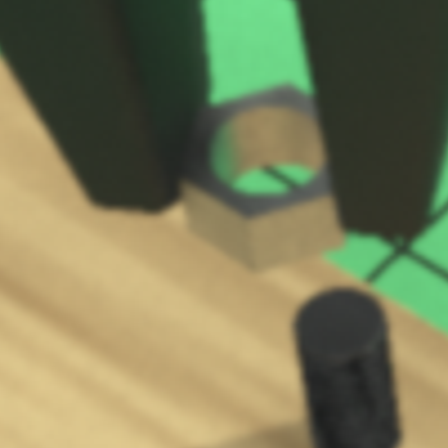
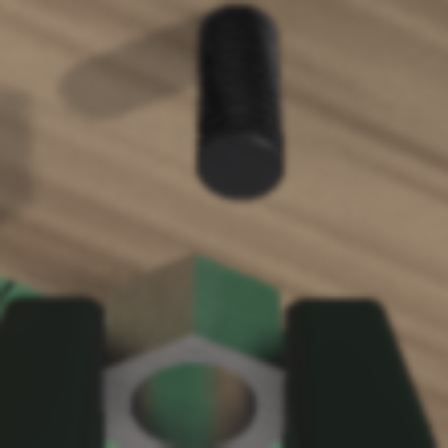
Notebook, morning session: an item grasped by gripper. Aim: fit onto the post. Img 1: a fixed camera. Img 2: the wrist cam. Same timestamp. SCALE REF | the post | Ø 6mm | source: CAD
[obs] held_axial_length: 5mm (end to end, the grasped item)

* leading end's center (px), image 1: [277, 207]
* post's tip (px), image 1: [339, 320]
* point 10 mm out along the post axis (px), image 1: [323, 212]
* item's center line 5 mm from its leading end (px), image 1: [268, 151]
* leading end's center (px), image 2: [194, 317]
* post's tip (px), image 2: [240, 170]
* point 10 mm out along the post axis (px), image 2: [244, 317]
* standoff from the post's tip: 10.0 mm
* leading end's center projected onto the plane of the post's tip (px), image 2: [196, 170]
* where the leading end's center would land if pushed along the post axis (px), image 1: [294, 315]
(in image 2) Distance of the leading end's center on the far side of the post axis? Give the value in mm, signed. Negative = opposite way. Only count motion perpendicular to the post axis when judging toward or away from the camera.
-0.1
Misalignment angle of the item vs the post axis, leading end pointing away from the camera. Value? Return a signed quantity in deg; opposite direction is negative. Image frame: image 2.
0
